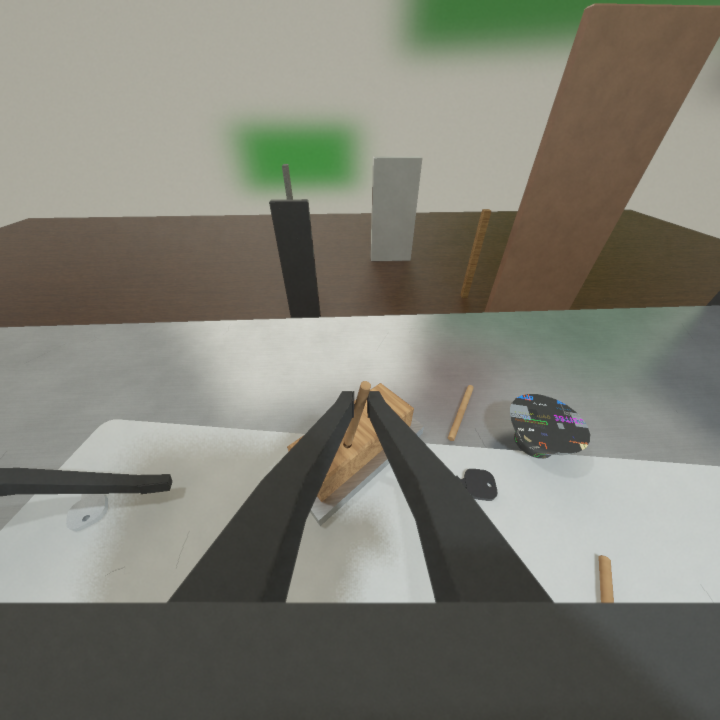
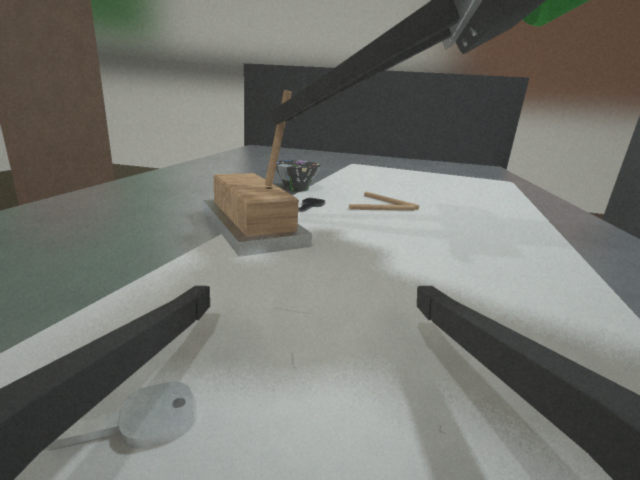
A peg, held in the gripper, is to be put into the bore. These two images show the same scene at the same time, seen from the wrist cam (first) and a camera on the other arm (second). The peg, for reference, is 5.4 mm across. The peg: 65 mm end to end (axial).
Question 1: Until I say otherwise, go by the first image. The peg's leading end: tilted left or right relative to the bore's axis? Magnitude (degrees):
Left, 9 deg
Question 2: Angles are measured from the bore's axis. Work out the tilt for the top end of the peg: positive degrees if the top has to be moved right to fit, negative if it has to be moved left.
-9°
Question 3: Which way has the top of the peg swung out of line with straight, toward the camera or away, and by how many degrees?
Toward the camera, 9°
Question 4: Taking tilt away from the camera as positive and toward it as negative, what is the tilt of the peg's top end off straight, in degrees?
-9°
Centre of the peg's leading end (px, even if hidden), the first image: (348, 441)
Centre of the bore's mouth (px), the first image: (347, 444)
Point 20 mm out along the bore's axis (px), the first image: (346, 426)
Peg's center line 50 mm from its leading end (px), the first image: (360, 401)
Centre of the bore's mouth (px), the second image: (269, 188)
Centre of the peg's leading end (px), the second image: (268, 185)
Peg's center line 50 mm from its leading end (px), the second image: (283, 113)
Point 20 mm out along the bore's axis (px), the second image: (269, 159)
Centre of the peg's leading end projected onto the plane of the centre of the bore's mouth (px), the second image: (268, 187)
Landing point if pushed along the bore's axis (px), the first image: (348, 443)
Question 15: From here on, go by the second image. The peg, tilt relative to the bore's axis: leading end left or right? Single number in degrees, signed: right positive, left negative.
-11
